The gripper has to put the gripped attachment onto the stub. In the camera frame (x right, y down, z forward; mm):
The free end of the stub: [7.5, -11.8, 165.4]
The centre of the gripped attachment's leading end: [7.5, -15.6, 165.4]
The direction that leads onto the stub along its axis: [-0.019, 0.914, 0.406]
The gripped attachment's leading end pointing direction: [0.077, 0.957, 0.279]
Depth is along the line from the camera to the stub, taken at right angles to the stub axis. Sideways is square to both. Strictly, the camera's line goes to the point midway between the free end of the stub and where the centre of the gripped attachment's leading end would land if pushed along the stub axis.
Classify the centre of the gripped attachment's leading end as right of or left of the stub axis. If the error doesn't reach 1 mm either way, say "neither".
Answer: neither
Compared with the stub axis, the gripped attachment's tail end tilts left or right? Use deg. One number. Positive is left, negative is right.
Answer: 6
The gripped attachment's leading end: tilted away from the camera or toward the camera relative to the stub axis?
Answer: Toward
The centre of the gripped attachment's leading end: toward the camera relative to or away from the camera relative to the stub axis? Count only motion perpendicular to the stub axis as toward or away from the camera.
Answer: Away
